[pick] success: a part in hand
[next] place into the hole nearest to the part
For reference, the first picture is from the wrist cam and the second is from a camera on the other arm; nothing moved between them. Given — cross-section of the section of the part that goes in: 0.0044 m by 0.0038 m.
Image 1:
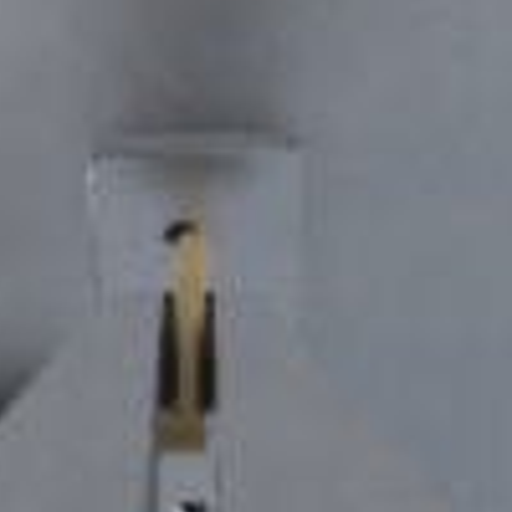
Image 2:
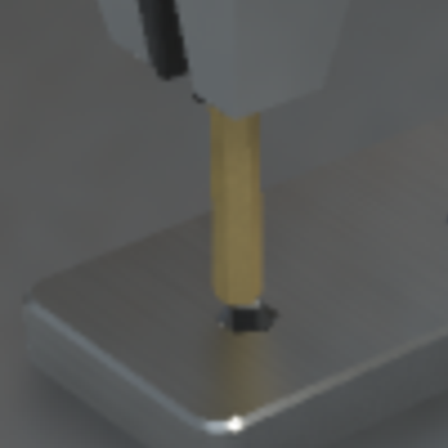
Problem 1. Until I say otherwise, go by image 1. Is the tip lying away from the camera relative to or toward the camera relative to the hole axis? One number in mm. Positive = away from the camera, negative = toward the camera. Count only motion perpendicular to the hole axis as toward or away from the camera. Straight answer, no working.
0
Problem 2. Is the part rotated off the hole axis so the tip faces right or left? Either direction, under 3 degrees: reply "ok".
ok
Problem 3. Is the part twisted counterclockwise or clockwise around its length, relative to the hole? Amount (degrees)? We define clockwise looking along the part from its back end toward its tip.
Hard to tell from this view: somewhere between 9 degrees clockwise and 22 degrees counterclockwise. I'd look again from closer, or from another side.
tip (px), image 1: (192, 242)
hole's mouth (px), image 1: (180, 236)
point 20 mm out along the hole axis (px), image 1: (178, 307)
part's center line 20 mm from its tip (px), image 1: (190, 316)
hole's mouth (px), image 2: (247, 316)
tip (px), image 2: (238, 295)
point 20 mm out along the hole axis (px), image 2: (240, 122)
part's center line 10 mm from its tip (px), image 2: (236, 199)
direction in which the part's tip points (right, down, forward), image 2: [-0.03, 0.85, 0.53]
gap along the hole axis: 1 mm
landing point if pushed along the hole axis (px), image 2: (238, 307)
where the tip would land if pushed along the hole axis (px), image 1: (192, 238)
